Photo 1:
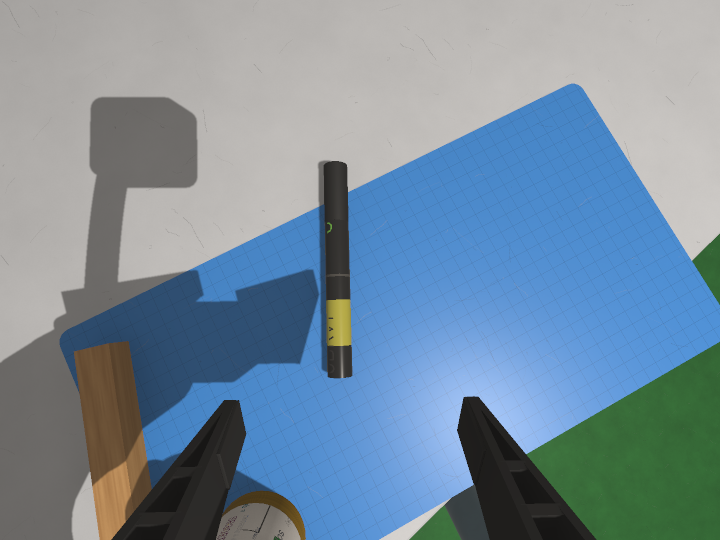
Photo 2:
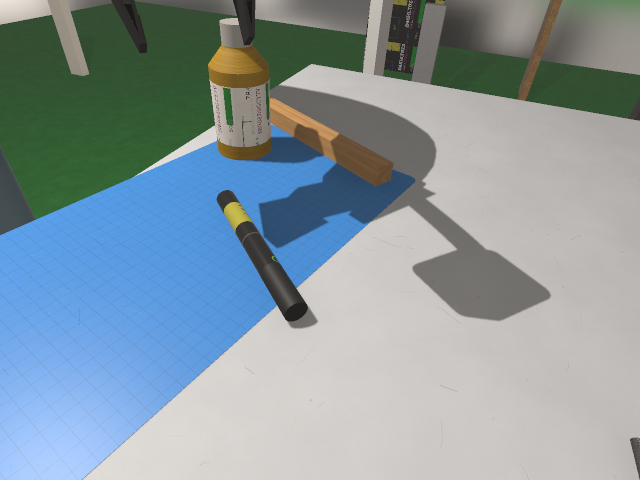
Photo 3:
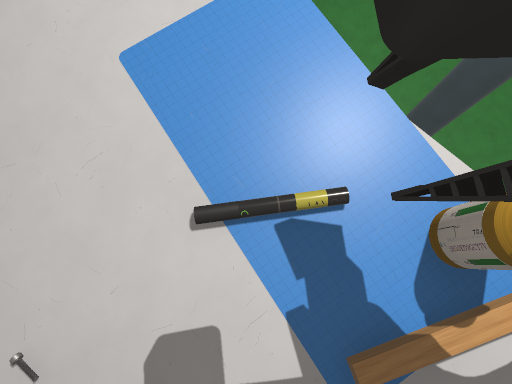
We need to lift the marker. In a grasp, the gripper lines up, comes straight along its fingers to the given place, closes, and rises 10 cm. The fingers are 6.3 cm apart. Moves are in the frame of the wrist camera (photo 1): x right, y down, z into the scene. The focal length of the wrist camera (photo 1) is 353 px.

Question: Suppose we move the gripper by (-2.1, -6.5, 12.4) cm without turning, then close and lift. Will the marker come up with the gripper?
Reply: No.

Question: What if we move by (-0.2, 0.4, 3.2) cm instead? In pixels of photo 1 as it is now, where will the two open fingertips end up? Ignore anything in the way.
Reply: (265, 392) and (431, 390)

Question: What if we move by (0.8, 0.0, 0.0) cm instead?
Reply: (270, 417) and (486, 413)

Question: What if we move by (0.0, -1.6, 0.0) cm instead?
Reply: (243, 361) and (459, 359)

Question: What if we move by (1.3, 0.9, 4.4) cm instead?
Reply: (309, 394) and (460, 391)

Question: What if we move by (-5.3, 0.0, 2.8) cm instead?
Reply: (124, 385) and (296, 383)

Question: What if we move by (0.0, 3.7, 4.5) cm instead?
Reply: (278, 461) and (429, 458)

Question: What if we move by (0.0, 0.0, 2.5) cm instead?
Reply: (266, 387) and (440, 385)

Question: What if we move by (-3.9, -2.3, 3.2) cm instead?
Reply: (168, 321) and (334, 319)
